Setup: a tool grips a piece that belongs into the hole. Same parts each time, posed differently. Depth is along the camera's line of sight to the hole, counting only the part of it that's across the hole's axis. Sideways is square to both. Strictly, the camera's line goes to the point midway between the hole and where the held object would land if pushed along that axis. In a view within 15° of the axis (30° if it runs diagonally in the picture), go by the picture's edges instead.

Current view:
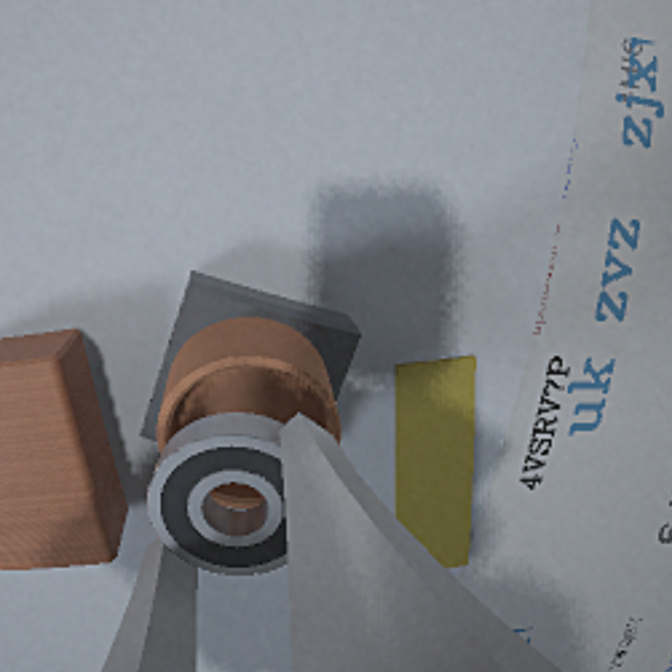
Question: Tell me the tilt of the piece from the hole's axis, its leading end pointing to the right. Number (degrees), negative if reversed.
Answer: 3
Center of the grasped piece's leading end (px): (238, 484)
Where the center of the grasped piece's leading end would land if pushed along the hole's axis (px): (238, 451)

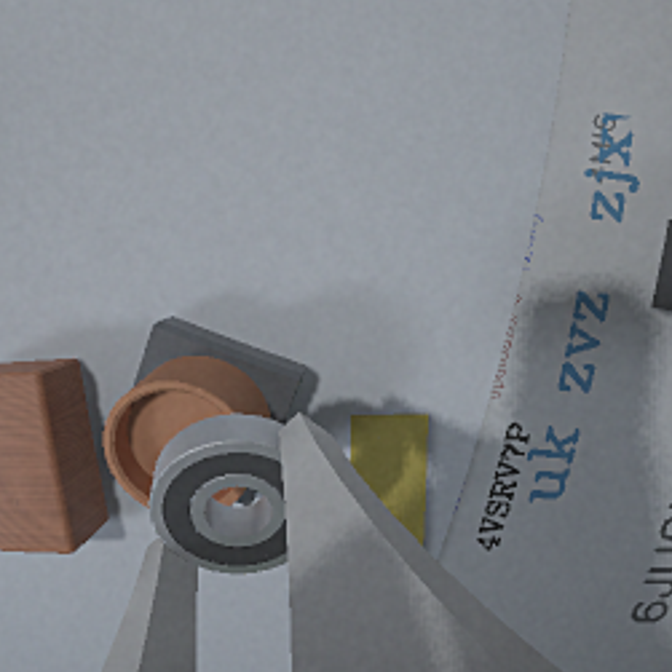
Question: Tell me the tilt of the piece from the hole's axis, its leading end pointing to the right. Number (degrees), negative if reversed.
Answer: -15
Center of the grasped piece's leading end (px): (237, 482)
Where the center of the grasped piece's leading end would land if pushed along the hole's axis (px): (267, 425)

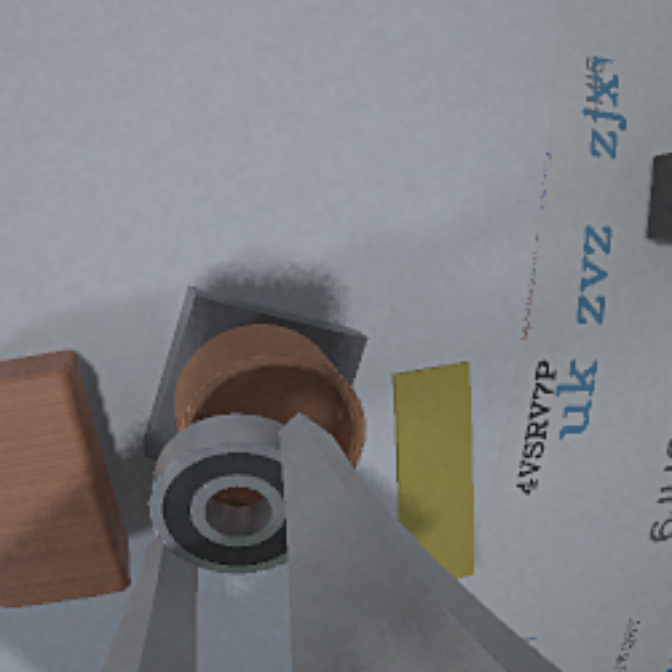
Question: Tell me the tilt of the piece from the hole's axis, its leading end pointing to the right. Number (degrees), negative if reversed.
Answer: 8
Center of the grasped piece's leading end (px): (237, 482)
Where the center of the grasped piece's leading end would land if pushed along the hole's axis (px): (232, 466)

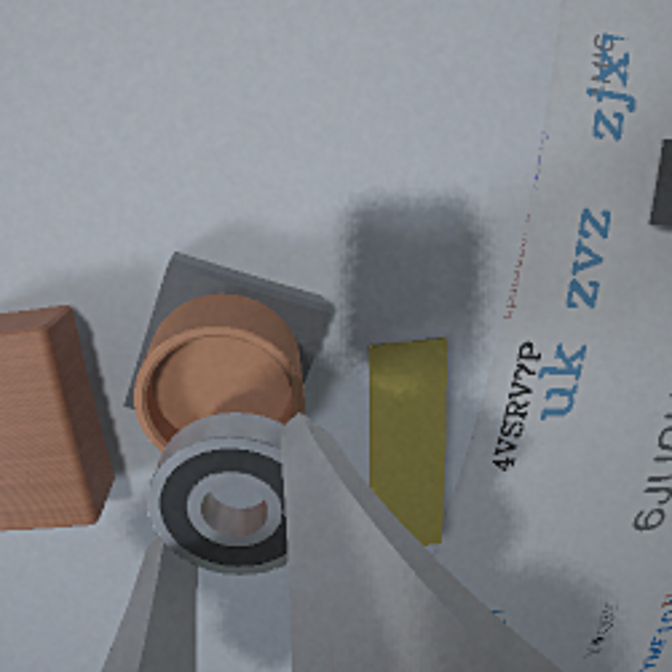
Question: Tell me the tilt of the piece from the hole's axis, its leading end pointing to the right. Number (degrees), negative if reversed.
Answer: 3
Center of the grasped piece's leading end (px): (239, 483)
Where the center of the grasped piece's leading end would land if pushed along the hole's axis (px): (242, 424)

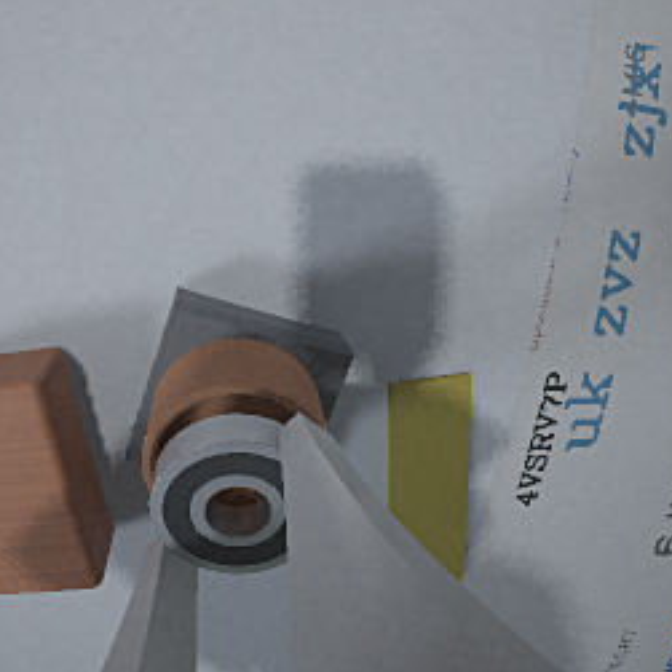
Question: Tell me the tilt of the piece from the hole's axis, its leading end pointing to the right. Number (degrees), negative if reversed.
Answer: 0
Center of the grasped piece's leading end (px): (237, 482)
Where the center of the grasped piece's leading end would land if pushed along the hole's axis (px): (237, 467)

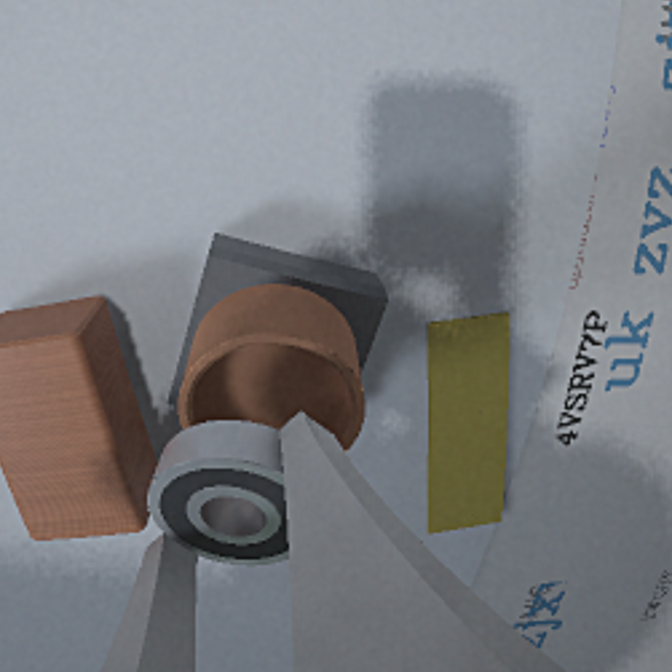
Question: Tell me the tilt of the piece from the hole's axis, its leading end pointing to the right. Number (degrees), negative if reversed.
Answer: 5
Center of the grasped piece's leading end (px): (241, 478)
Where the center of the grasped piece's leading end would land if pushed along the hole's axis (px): (245, 438)

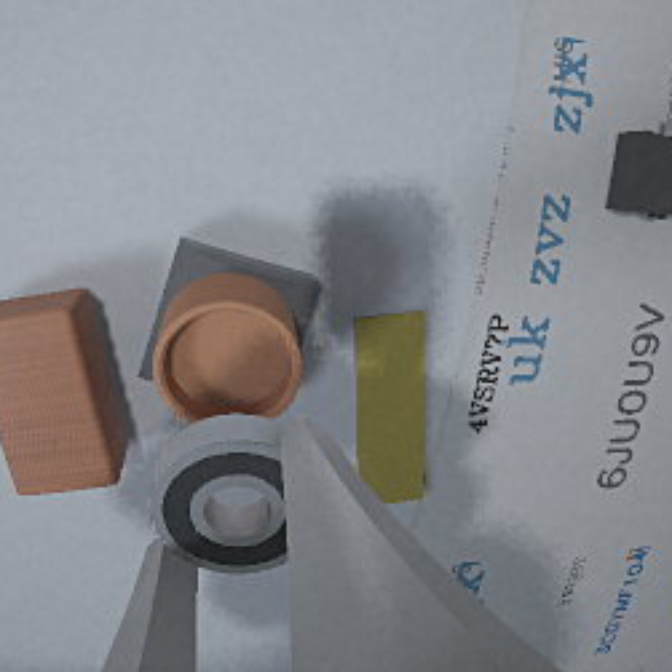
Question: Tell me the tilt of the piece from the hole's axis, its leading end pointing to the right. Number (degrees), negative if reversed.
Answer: 0
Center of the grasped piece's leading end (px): (237, 482)
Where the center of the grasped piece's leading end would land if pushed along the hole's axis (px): (235, 377)
